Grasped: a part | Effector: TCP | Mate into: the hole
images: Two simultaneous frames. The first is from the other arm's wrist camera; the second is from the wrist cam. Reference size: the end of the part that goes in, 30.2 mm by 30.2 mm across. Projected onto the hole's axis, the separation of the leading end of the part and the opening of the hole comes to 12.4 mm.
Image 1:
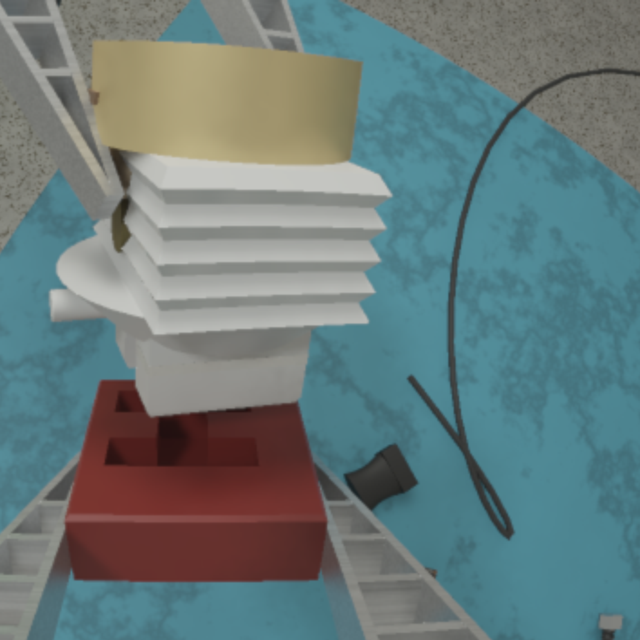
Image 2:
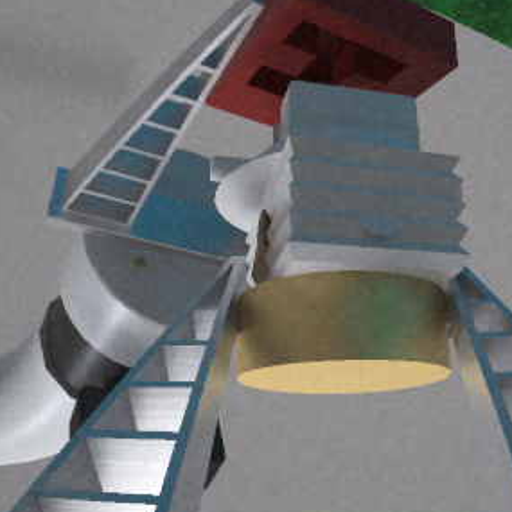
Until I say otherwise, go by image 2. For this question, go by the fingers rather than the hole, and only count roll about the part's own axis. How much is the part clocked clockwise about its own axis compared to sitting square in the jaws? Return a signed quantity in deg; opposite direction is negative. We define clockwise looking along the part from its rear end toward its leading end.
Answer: 16
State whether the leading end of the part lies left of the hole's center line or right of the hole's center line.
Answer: Right
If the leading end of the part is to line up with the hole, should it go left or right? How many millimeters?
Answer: 4 mm left
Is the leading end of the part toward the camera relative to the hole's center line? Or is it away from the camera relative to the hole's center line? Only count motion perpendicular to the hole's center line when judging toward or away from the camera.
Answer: Away
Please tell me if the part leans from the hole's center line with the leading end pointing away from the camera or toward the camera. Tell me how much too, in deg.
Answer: 2° toward
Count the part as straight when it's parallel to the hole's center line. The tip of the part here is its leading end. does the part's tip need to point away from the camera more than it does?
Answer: yes
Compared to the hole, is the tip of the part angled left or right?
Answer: Left.
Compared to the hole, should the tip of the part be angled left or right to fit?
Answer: Right.
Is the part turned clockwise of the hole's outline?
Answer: No.
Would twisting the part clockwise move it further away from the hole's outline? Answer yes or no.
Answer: No
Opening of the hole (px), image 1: x=182, y=424
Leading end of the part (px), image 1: x=202, y=373
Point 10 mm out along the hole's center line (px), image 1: x=182, y=383
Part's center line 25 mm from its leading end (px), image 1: x=211, y=256
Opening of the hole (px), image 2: x=324, y=74
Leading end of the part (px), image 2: x=336, y=119
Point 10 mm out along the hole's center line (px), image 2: x=322, y=106
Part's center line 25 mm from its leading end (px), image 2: x=339, y=211
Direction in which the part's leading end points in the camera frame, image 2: [-0.03, -0.93, 0.35]
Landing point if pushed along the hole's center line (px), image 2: x=338, y=79
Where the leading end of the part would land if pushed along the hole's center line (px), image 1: x=202, y=424
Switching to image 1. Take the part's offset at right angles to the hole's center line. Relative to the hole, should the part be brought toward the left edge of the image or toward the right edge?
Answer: It should be brought toward the left edge.
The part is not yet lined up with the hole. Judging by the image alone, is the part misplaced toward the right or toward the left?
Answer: Toward the right
